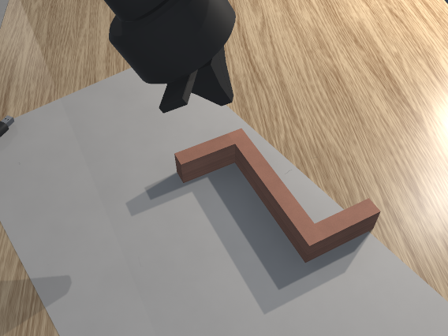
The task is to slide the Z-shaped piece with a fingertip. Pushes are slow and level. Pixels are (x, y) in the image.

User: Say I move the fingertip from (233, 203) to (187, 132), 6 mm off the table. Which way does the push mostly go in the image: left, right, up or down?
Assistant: up

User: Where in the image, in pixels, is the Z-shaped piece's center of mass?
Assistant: (270, 190)

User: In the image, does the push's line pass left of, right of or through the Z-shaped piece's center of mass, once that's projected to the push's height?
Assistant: Left of it

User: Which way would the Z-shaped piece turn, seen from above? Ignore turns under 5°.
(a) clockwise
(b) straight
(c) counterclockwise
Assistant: a
